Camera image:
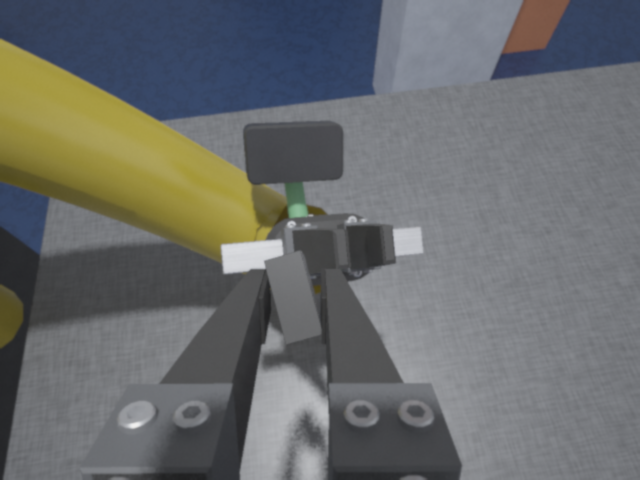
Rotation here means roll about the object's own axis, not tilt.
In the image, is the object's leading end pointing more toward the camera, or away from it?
away
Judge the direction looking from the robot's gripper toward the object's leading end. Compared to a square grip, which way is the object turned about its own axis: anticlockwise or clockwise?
anticlockwise
